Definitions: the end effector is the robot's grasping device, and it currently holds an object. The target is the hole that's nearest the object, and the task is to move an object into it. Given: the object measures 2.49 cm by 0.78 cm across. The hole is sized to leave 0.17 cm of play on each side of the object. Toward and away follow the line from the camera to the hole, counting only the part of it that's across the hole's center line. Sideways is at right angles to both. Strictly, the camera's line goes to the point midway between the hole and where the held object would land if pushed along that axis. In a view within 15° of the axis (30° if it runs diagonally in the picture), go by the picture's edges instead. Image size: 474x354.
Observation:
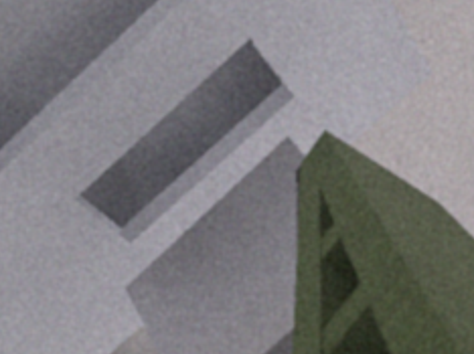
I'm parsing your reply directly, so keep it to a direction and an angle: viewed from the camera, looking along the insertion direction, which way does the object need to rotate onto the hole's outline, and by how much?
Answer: clockwise 4°

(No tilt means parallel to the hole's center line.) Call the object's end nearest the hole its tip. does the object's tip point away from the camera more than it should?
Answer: no

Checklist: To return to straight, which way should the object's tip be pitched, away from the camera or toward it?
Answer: The tip should be pitched 2° away from the camera.

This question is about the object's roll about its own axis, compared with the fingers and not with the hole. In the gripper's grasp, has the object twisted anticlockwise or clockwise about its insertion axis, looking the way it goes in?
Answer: Clockwise

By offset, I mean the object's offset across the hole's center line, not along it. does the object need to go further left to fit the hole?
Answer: no

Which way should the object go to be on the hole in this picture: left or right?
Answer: right
